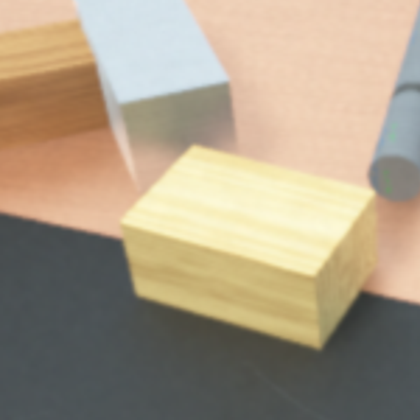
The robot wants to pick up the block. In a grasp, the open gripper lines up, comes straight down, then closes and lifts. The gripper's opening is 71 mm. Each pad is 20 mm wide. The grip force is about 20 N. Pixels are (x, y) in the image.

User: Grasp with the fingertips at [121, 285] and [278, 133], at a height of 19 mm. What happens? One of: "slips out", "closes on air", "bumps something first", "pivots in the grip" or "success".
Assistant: success
